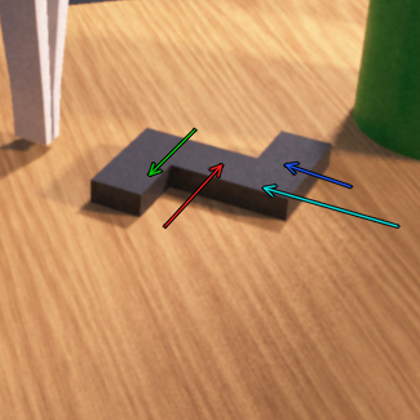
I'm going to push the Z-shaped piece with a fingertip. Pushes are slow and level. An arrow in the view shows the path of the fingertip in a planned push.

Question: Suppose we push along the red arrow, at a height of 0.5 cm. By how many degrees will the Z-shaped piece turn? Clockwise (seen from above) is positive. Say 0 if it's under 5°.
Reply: 0
